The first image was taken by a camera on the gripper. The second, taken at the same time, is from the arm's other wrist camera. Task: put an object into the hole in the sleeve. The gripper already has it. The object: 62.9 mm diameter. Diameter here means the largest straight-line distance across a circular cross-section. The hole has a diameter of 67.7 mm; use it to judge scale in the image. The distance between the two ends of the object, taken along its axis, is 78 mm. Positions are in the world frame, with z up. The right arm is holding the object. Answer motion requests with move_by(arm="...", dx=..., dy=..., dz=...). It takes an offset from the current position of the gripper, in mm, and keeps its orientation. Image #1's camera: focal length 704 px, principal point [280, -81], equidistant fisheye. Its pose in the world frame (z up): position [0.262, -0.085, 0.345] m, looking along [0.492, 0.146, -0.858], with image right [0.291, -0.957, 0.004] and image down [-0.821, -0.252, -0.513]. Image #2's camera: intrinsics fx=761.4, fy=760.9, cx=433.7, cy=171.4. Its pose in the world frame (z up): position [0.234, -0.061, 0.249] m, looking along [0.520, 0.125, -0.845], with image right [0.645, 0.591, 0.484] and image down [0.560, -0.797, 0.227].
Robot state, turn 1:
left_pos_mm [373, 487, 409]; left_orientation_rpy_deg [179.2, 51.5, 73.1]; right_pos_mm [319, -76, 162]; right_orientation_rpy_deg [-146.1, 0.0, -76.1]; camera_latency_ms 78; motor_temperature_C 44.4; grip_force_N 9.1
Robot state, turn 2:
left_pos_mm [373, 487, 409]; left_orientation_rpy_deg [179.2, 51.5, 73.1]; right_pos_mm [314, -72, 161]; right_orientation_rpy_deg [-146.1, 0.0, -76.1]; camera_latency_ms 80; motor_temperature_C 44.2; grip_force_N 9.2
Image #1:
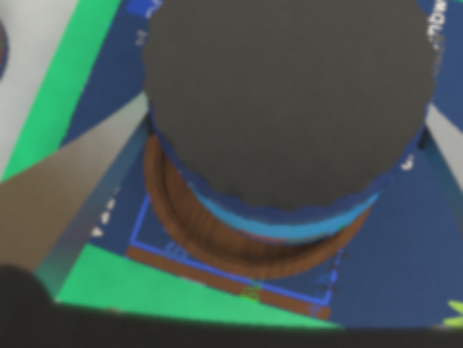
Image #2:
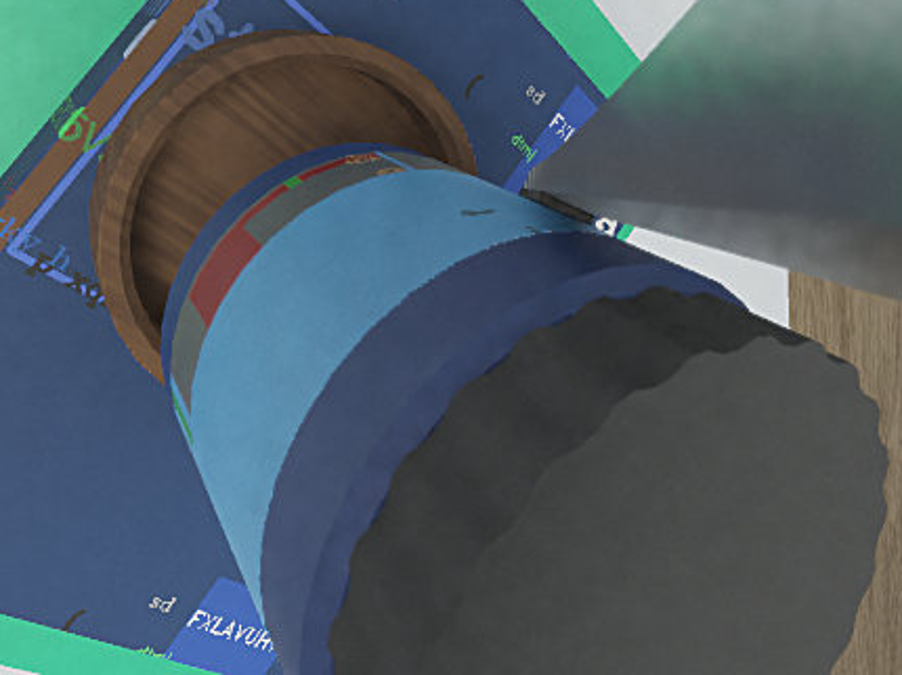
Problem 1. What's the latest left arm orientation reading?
[179.2, 51.5, 73.1]
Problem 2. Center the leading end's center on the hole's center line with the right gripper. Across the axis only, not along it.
move_by(arm="right", dx=-4, dy=7, dz=0)
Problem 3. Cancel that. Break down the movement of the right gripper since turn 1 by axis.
[-5, 4, -1]
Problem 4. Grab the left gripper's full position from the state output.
[373, 487, 409]
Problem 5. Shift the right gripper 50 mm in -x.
move_by(arm="right", dx=-50, dy=0, dz=0)
